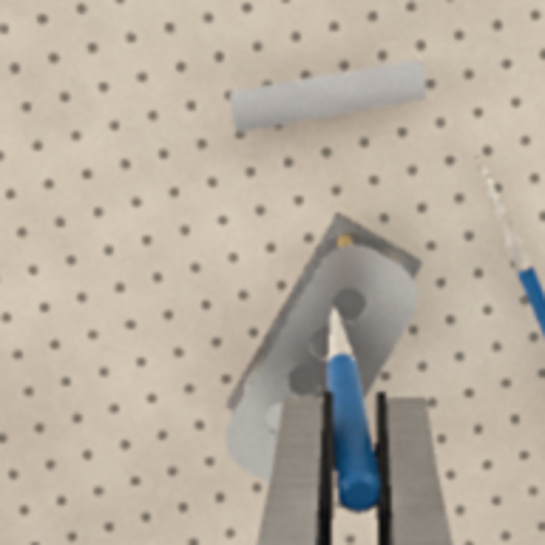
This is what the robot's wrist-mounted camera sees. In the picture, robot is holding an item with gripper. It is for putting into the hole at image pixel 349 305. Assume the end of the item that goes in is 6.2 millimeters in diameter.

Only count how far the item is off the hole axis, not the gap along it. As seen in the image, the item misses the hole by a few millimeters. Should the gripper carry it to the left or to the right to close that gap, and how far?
To the right, 4.5 mm
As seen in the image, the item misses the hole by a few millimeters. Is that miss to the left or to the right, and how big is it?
To the left, 4.5 mm
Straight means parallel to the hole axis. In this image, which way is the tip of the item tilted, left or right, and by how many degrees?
Left, 2 degrees
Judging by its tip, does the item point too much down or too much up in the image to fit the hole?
up
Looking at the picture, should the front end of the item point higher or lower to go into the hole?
lower
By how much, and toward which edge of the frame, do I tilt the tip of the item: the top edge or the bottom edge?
5° toward the bottom edge
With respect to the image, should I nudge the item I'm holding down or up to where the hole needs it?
down
